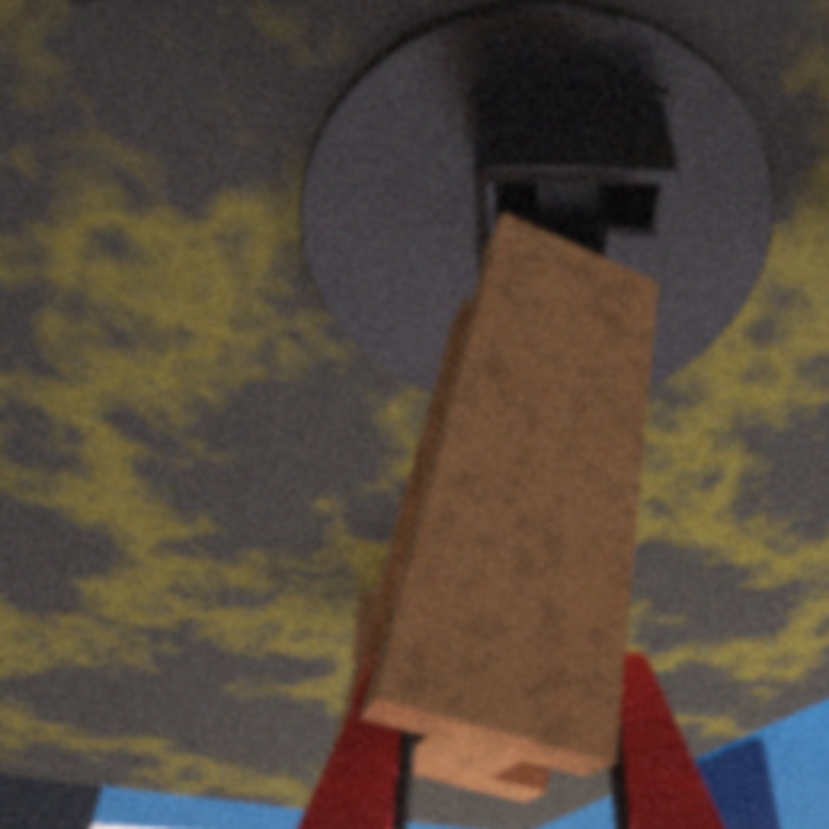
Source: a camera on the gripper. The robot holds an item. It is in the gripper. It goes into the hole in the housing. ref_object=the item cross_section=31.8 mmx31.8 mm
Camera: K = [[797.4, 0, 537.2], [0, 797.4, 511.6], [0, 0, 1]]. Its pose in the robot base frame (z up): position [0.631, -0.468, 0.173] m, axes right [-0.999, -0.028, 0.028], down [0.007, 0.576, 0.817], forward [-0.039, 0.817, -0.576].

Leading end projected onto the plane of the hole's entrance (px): (546, 258)
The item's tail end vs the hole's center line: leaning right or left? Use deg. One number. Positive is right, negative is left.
-9.9
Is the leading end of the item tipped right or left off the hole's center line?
Right
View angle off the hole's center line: 37.3 degrees
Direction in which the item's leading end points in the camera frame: [0.14, -0.83, 0.53]
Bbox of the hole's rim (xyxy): [493, 186, 658, 317]
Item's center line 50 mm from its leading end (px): (508, 515)
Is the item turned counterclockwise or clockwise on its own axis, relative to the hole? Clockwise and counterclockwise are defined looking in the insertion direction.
Clockwise
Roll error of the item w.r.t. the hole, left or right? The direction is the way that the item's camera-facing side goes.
Right
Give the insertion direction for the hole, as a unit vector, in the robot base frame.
[0.00, 0.00, -1.00]
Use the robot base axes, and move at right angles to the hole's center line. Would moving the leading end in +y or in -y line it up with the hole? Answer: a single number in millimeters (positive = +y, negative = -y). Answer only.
-0.3
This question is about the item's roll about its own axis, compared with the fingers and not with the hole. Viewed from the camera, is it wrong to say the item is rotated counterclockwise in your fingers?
Yes
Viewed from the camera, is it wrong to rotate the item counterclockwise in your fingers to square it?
No
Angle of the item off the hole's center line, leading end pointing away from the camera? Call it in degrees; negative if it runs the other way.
-1.9
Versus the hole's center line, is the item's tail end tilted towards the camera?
No
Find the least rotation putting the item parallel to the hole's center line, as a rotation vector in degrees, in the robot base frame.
[3, -10, 0]
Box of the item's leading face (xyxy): [455, 215, 649, 379]
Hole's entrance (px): (572, 257)
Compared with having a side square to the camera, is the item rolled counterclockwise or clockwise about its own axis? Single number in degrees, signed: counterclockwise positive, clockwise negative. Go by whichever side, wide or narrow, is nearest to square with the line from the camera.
-15.1
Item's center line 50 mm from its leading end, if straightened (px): (559, 510)
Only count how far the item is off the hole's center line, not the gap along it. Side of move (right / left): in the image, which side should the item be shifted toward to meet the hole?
Right
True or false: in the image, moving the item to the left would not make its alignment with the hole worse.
False
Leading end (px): (548, 305)
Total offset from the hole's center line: 5.5 mm
